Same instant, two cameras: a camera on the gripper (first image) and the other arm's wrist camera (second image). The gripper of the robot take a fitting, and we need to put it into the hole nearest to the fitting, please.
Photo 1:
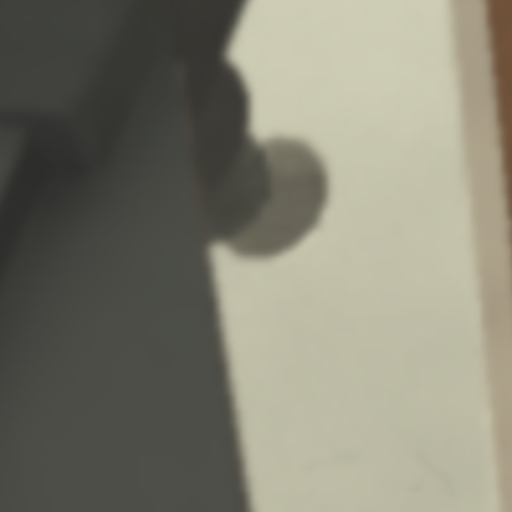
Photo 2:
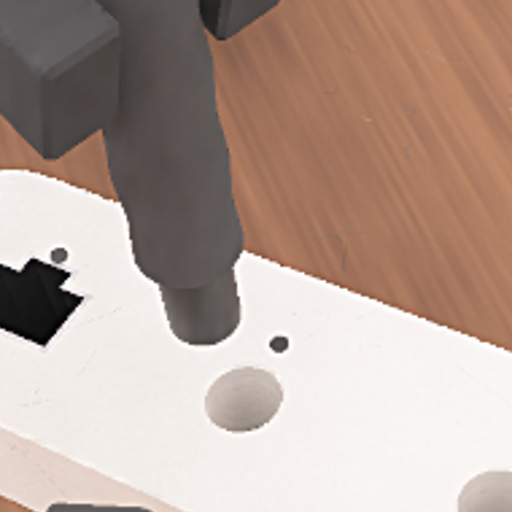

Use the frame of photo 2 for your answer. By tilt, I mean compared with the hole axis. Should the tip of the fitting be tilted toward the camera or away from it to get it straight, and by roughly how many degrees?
Toward the camera, 4°
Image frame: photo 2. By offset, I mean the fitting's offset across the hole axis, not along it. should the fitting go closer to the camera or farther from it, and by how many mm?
closer to the camera, 1.6 mm
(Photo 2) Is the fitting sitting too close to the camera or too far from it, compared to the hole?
Too far
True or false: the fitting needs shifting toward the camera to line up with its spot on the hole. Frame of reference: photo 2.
True
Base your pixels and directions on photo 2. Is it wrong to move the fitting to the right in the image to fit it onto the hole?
No
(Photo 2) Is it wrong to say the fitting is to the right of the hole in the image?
Yes
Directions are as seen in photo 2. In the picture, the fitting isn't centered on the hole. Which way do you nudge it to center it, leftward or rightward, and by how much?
Rightward, 1.3 mm
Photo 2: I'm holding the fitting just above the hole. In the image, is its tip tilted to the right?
No
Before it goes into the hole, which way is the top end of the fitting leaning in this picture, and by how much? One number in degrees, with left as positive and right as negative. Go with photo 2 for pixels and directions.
-2°
